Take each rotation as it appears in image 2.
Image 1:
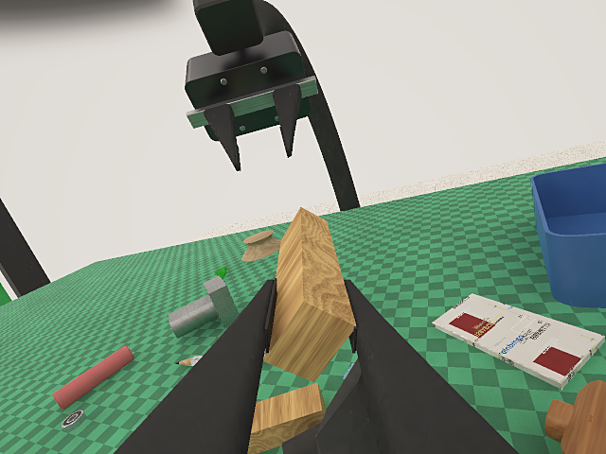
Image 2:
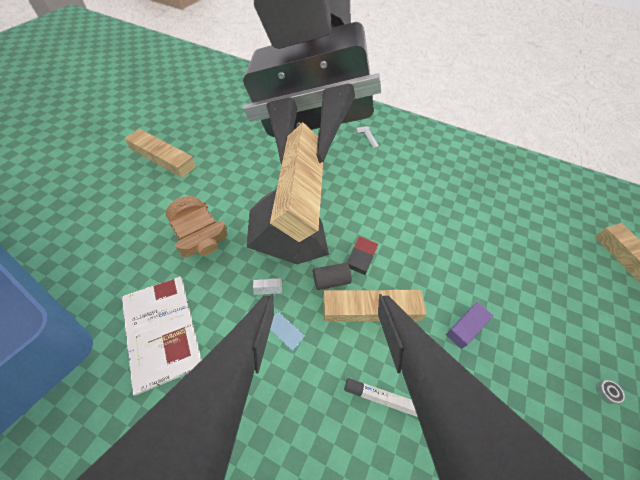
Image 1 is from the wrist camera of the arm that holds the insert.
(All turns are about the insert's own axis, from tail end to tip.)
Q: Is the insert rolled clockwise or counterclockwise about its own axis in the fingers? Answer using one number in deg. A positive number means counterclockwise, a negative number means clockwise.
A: +29
